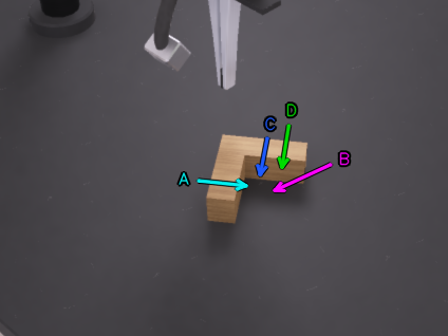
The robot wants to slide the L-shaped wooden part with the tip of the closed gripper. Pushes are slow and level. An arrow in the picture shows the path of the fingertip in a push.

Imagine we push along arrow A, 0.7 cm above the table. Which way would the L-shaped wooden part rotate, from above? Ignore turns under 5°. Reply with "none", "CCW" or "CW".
CCW
